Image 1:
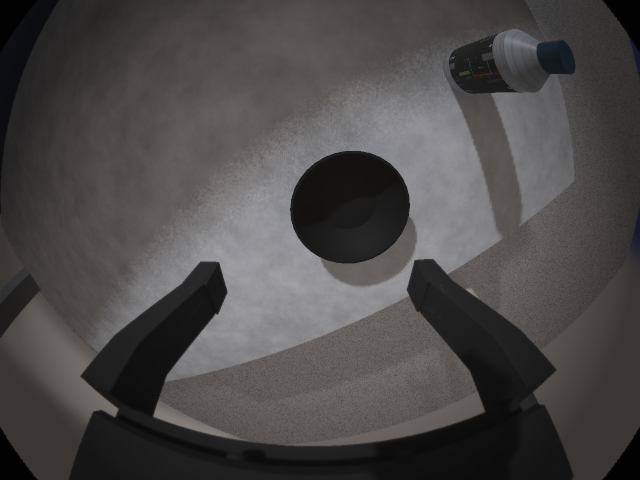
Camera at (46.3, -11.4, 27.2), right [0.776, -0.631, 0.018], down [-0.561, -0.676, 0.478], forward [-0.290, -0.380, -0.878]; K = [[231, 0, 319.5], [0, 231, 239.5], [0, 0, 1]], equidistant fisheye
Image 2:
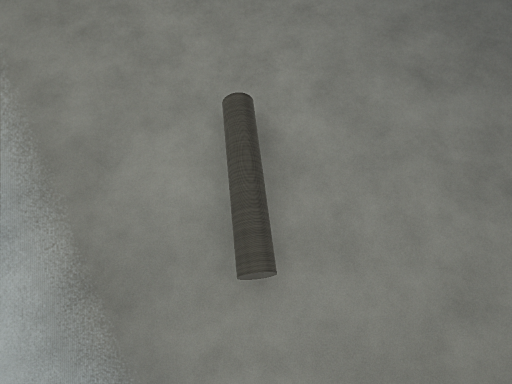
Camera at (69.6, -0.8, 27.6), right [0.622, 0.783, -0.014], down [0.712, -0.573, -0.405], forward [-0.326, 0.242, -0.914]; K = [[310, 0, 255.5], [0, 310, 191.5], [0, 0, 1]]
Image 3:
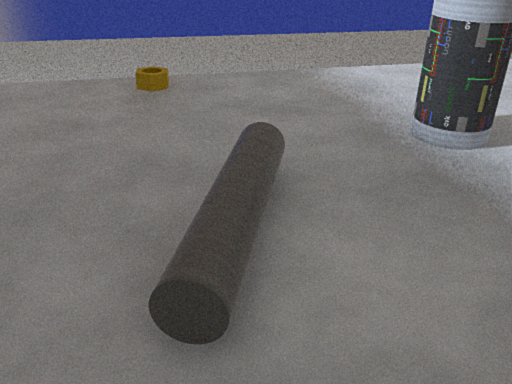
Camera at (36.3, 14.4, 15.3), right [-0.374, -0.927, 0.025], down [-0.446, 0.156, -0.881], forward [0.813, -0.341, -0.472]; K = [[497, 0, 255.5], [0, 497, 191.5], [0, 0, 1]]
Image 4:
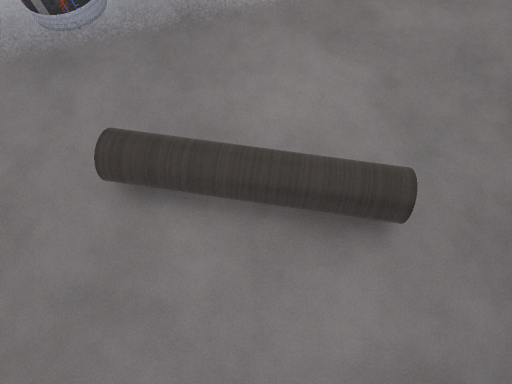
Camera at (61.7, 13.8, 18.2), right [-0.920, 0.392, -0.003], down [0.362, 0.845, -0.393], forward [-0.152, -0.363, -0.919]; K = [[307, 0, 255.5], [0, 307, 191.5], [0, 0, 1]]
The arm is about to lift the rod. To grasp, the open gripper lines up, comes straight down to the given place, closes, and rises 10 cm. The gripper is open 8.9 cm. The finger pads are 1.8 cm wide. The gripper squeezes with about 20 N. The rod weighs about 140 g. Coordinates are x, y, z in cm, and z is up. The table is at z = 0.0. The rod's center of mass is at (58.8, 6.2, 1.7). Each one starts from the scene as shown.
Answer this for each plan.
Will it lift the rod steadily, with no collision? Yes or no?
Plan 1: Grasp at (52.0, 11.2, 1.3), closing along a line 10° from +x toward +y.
No
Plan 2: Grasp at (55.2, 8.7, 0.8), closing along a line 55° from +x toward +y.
Yes
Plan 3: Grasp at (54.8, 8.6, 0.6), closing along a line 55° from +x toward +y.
Yes
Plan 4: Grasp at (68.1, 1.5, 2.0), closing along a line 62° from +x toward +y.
No
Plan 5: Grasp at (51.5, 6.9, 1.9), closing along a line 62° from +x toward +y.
No
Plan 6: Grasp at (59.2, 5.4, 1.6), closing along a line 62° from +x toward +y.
Yes
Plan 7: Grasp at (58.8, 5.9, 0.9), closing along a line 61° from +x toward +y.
Yes
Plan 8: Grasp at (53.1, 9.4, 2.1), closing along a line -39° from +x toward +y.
No
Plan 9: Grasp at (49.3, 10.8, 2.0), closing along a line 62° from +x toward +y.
No
